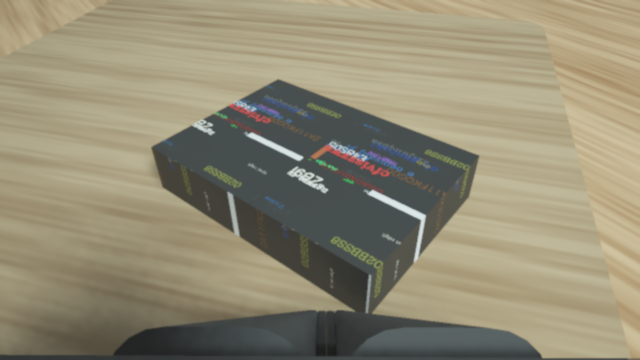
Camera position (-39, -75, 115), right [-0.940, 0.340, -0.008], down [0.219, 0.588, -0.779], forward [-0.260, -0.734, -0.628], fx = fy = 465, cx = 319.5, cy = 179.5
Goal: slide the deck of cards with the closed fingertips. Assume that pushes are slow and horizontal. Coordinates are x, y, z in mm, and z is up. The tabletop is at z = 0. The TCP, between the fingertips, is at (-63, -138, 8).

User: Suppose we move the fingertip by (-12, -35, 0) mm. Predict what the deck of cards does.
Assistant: It slides, and turns counterclockwise by about 15° (seen from above).
